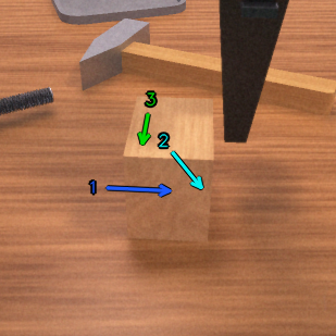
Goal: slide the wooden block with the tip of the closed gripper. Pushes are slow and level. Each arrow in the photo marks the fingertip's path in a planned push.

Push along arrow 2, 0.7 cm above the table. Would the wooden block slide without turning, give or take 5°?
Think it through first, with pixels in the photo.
The push goes from (173, 153) to (201, 187).
In the photo, it goes mostly down.
The center of mass is at (171, 167). Projected to the push's height, it's at (170, 197).
The push's line passes right of the center of mass.
Pushing down, right of the center of mass, turns it clockwise.
Answer: No
